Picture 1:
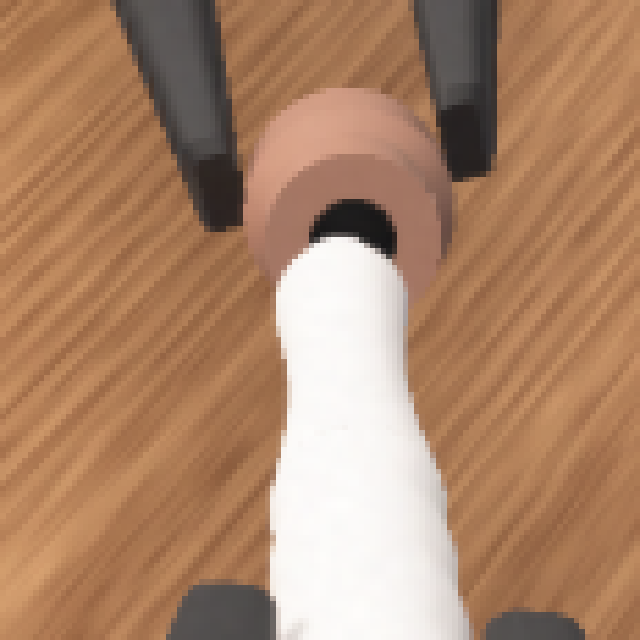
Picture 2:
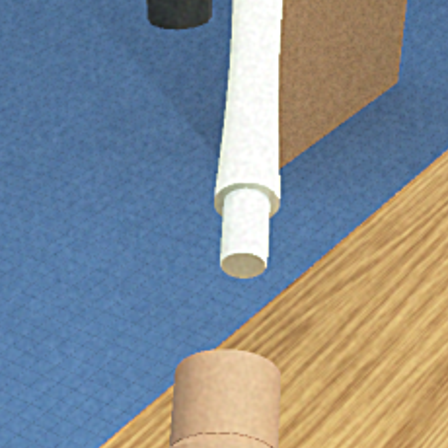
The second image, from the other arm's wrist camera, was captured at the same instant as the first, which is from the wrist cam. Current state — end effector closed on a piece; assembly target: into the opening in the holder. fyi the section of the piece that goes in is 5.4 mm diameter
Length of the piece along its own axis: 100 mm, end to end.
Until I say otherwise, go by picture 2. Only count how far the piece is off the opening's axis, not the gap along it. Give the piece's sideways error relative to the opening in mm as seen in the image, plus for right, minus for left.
+1 mm
